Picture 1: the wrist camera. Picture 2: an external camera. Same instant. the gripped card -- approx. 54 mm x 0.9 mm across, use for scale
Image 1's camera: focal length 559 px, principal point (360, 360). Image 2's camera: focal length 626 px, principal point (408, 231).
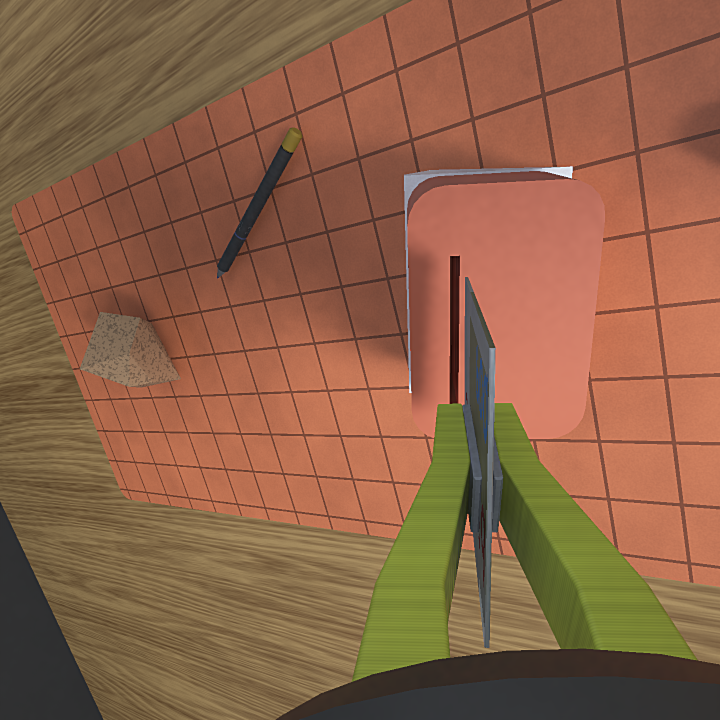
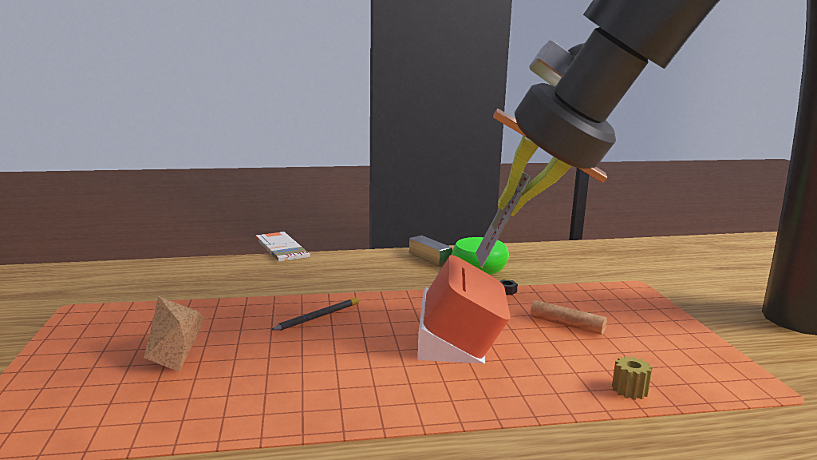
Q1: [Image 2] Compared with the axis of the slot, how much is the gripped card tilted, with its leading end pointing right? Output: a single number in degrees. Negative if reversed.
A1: +5
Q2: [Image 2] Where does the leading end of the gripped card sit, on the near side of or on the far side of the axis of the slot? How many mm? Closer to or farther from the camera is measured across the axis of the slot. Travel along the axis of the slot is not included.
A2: Near side, 0.7 mm
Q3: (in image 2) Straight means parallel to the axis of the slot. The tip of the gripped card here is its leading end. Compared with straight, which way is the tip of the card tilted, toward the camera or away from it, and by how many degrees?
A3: Toward the camera, 6°
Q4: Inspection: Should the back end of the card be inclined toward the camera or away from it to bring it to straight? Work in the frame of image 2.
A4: The back end should be inclined 6° toward the camera.
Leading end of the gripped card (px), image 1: (465, 364)
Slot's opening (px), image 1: (454, 337)
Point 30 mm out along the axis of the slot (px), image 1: (462, 370)
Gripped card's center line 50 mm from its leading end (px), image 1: (475, 425)
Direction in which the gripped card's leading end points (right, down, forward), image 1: [0.14, -0.27, 0.95]
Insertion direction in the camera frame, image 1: [0.07, -0.37, 0.93]
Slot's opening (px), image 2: (463, 279)
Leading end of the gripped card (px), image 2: (478, 260)
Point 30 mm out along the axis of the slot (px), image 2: (481, 251)
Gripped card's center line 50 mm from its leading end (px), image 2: (505, 210)
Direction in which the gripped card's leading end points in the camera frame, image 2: [-0.45, 0.87, 0.19]
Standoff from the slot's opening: 22.6 mm
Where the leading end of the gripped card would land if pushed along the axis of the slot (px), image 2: (465, 280)
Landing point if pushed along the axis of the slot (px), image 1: (459, 339)
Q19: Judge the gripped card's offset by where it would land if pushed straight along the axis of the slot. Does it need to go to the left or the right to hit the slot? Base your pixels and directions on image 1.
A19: left
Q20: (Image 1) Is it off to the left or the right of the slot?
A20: right
